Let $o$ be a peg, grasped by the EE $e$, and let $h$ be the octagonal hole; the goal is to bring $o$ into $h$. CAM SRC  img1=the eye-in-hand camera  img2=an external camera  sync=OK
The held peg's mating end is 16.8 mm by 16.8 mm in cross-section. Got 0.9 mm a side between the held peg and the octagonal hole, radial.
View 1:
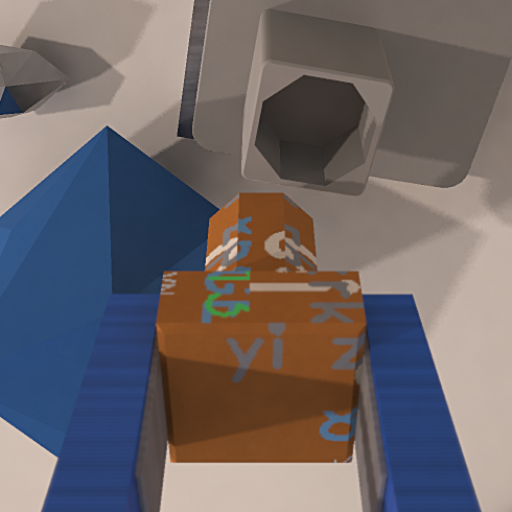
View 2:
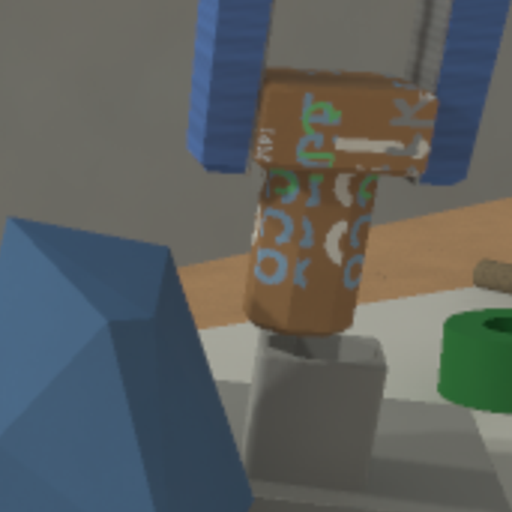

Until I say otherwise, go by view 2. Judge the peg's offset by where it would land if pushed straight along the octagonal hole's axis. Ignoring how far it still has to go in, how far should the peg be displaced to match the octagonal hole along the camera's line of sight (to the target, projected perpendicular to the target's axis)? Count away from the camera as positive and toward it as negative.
+16 mm

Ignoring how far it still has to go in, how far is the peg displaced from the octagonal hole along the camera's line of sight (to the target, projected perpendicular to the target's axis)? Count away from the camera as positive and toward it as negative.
-16 mm

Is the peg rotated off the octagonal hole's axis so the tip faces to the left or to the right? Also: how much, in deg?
0.0°

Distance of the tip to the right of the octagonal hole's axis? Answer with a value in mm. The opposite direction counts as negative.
-5

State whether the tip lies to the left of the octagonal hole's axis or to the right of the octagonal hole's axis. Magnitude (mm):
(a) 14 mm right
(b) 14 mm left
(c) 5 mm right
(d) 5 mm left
d
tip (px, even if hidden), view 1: x=261, y=232
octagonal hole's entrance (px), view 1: x=315, y=132
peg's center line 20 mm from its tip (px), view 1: x=261, y=308
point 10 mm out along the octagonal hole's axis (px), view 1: x=318, y=163
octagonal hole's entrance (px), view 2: x=321, y=346
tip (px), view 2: x=295, y=325
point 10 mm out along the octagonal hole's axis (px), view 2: x=331, y=290
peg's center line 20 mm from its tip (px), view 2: x=315, y=204
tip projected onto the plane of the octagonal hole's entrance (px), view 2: x=288, y=366
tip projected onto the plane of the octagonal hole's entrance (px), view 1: x=261, y=209

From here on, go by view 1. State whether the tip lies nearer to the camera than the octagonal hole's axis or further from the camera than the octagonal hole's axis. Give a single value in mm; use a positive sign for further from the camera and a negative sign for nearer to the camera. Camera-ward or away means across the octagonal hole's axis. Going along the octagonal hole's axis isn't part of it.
14
